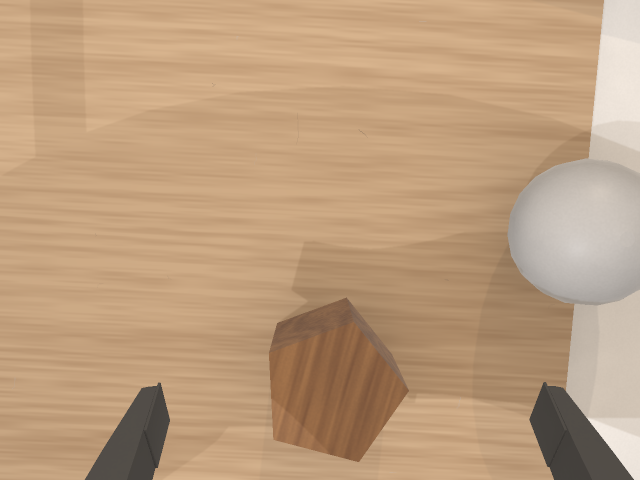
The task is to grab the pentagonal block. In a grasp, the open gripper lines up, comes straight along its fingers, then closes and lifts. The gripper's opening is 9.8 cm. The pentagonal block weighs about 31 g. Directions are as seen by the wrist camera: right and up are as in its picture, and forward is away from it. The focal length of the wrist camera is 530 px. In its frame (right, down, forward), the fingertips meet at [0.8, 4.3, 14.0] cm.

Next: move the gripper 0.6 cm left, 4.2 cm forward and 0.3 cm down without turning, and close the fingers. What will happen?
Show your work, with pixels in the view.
Open fingertips: [184, 371] and [469, 371]
Their height above the table: 2.2 cm
Way in: clear.
The fingers overlap it by 2.2 cm from their tips.
Width at the pads: 4.3 cm
Once gripped, the pads press on it head-on.
Weight: about 31 g
Center of mass: [331, 373]
The pads can hold that.
Answer: It's held firmly, and lifts cleanly.
